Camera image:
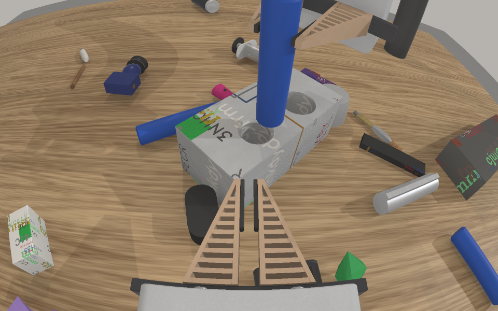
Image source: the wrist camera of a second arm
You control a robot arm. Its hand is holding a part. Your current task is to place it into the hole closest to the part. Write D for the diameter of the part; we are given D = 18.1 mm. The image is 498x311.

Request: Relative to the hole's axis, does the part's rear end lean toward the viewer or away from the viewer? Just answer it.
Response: toward
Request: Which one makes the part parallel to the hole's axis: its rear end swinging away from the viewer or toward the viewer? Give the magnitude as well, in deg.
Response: 7° away
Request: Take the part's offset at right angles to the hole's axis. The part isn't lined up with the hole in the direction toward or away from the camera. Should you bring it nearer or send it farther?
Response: Nearer
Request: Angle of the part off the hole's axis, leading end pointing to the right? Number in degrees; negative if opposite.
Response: 3
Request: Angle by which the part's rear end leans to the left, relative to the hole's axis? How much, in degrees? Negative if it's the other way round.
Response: 3
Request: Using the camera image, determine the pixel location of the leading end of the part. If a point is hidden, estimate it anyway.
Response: [269, 118]
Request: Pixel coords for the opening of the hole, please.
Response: [255, 130]
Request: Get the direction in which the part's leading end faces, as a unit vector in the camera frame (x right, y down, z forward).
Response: [-0.01, 0.55, 0.84]
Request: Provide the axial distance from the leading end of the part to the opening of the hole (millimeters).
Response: 10.9
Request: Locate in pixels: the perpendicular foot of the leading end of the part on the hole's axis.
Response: [257, 118]
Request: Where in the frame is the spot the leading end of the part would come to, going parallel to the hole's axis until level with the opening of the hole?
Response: [267, 130]
